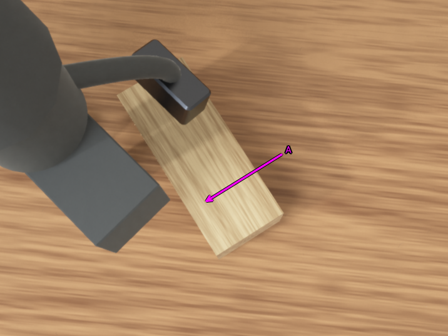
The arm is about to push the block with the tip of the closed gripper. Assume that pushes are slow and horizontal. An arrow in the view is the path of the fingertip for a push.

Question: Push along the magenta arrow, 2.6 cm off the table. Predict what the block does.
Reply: It slides, and turns clockwise by about 30° (seen from above).

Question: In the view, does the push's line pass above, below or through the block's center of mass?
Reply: Below it

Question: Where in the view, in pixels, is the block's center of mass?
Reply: (200, 160)

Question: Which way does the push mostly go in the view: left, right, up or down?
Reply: left
